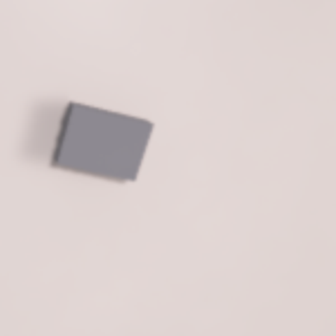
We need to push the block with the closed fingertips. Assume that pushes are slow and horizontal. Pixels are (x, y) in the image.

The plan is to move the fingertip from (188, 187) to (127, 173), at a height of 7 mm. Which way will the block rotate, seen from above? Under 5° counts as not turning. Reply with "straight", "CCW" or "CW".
CW
